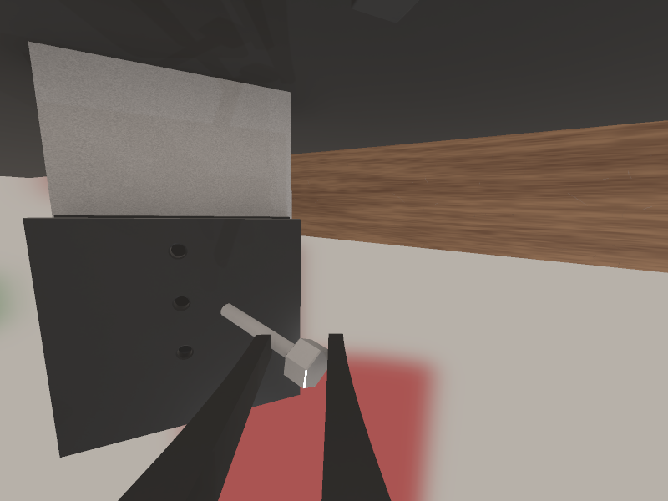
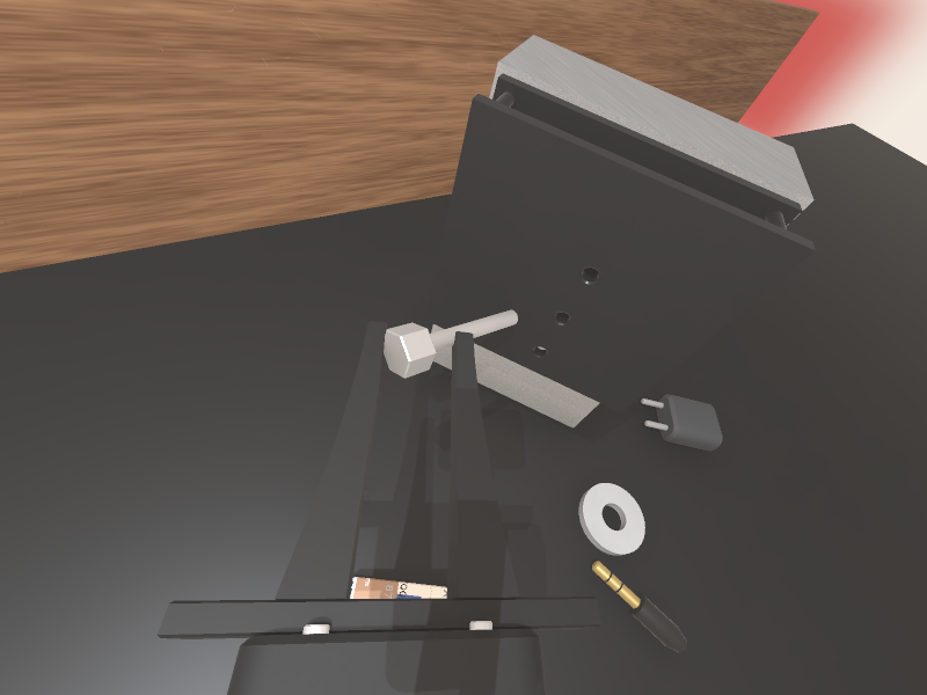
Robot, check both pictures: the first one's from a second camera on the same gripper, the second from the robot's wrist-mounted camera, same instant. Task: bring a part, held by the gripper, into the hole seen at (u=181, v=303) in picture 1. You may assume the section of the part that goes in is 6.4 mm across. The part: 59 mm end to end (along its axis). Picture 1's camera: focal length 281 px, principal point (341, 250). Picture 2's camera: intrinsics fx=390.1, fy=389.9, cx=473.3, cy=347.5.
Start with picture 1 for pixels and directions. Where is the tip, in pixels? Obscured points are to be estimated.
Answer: (225, 309)
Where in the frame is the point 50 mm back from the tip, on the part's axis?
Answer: (300, 357)
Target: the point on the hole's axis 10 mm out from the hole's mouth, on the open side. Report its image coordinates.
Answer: (179, 310)
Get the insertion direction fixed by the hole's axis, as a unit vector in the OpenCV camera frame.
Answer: [-0.42, -0.16, 0.90]
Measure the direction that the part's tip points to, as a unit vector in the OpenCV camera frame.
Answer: [-0.81, -0.29, 0.51]
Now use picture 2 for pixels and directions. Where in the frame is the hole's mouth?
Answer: (561, 318)
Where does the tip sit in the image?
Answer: (513, 316)
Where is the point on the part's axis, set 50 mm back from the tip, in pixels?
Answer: (417, 346)
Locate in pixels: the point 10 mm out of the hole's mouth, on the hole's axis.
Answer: (556, 333)
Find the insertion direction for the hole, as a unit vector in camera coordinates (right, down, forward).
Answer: [0.36, -0.70, 0.62]
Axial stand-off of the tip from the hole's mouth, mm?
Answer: 12.9 mm
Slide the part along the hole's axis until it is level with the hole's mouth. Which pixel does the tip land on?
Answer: (522, 298)
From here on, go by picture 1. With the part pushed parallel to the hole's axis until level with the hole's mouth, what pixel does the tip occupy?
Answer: (224, 300)
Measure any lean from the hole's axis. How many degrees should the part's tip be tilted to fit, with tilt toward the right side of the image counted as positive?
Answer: 32°
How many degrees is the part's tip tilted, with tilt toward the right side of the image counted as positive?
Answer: -32°
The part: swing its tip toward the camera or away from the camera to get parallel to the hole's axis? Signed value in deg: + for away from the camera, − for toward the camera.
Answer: 8
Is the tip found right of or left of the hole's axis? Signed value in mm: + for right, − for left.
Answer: 20.1
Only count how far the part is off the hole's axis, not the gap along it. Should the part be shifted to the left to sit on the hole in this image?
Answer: Yes
